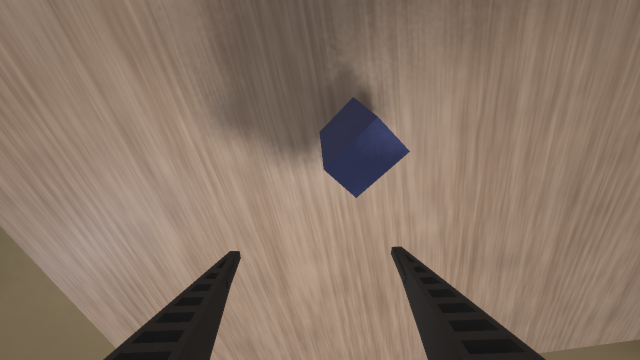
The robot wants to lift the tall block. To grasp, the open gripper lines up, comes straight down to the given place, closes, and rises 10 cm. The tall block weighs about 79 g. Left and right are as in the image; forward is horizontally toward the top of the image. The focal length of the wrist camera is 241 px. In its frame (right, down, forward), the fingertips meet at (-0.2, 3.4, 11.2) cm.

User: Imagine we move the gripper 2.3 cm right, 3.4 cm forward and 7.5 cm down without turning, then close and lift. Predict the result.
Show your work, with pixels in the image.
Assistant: Open fingertips: (297, 137) and (398, 136)
Their height above the table: 4.4 cm
Way in: clear.
The fingers overlap it by 3.9 cm from their tips.
Width at the pads: 4.4 cm
Once gripped, the pads press on it about 10° from head-on.
Weight: about 79 g
Center of mass: (354, 139), 0.4 cm horizontally from the middle of where it's gripped
The pads can hold that.
Answer: It's held firmly, and lifts cleanly.

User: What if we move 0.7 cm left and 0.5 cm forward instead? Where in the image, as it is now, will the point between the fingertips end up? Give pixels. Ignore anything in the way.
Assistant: (301, 244)

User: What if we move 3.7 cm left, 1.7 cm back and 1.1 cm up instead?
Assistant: (233, 300)
